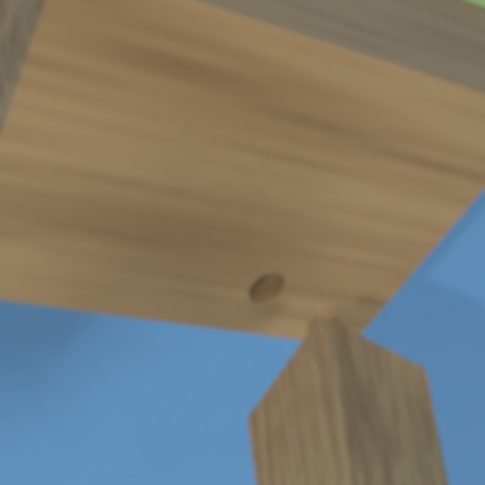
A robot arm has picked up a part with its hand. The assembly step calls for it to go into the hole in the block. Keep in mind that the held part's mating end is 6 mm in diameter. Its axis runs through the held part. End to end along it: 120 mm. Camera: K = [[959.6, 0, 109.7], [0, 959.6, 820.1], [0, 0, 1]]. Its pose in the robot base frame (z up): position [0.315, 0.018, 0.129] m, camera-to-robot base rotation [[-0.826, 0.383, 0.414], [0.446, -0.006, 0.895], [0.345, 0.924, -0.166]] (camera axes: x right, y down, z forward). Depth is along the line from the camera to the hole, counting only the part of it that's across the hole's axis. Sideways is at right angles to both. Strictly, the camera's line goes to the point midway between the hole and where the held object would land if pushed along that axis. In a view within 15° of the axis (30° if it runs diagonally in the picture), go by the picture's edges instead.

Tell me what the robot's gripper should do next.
Tilt the part's tail end 6.4 deg right and 20.3 deg away from the camera, pivoting on its tip. Move the part 6.5 mm left and 4.7 mm towards the camera. Then push it straight in.

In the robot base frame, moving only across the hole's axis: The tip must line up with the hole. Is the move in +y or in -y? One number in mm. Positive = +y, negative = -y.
-5.2

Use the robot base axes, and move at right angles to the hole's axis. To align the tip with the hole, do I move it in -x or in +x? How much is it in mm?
+x, 6.0 mm

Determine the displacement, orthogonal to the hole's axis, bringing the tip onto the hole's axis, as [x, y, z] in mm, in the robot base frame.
[6.0, -5.2, -0.9]

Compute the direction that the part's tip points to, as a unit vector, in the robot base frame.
[-0.14, 0.44, -0.89]

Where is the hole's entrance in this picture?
(266, 288)

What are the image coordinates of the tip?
(322, 328)

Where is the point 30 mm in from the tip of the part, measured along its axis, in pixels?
(342, 447)

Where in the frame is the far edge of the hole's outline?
(270, 299)

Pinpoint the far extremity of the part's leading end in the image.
(326, 342)

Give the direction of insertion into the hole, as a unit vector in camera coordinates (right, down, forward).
[-0.25, -0.94, 0.22]

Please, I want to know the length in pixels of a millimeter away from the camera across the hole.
3.8

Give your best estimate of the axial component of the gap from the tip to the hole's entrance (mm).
8.9 mm

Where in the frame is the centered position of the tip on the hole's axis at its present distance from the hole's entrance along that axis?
(281, 330)

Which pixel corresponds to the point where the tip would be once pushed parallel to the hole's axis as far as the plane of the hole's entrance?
(307, 286)
